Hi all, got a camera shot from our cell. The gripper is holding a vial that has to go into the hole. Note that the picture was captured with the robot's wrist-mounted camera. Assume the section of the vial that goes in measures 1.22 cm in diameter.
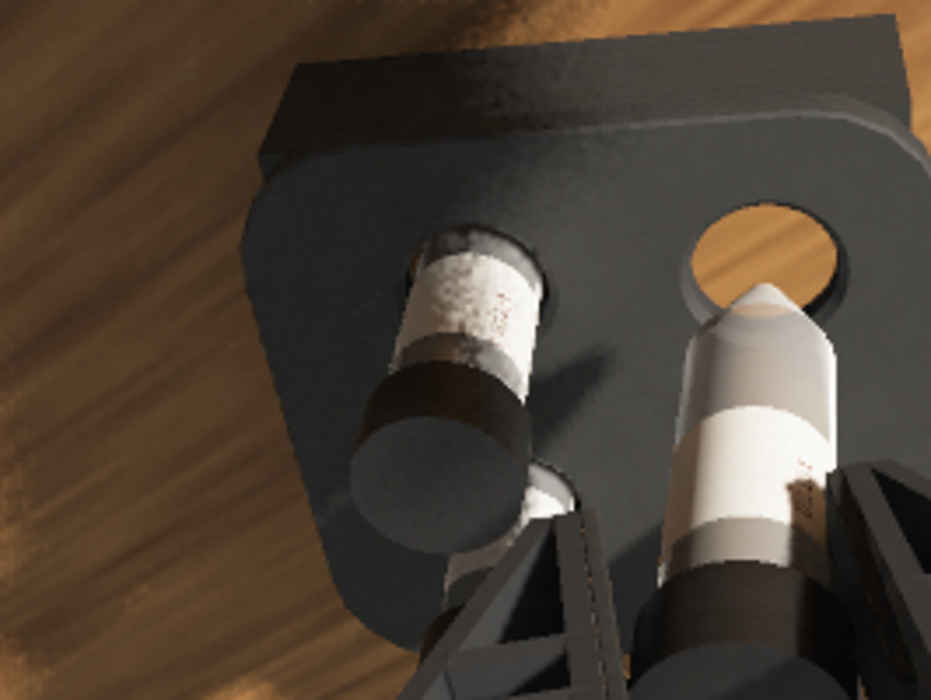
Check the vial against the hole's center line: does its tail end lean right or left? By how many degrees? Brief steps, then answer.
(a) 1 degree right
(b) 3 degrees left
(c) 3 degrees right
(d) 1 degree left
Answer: Tip at (763, 298)
30 mm back along its center line: (751, 512)
If it were straight, that would be at (771, 524)
The difference has a component of 19.3 px left
At about 13.86 px/mm, that's 19.3 / 13.86 = 1.4 mm
Its tail end leans asin(1.4 / 30) = 3° that way, so its tip points right
Answer: b
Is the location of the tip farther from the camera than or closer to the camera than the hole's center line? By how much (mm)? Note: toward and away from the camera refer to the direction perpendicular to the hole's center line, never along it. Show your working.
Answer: Tip at (763, 298), hole at (764, 276)
Gap along the axis ≈ 11.3 mm
Pushed straight in, it lands at (761, 230)
Its miss has a component of 46.2 px closer to the camera
Scale that way ≈ 9.42 px/mm
Offset = 46.2 / 9.42 = 4.9 mm
Answer: closer, 4.9 mm
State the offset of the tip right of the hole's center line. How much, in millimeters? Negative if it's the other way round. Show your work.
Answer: Tip at (763, 298), hole at (764, 276)
Gap along the axis ≈ 11.3 mm
Pushed straight in, it lands at (761, 230)
Its miss has a component of 1.7 px left
Scale that way ≈ 10.9 px/mm
Offset = 1.7 / 10.9 = 0.2 mm
Answer: -0.2
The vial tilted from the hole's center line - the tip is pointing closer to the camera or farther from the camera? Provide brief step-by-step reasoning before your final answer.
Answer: Tip at (763, 298)
30 mm back along its center line: (751, 512)
If it were straight, that would be at (771, 524)
The difference has a component of 12.4 px closer to the camera
At about 10.48 px/mm, that's 12.4 / 10.48 = 1.2 mm
Its tail end leans asin(1.2 / 30) = 2° that way, so its tip points farther from the camera
Answer: farther
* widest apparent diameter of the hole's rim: 149 px
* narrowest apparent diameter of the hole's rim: 127 px
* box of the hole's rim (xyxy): [690, 210, 838, 338]
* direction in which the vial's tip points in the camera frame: [0.12, -0.65, 0.75]
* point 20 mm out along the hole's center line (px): (768, 404)
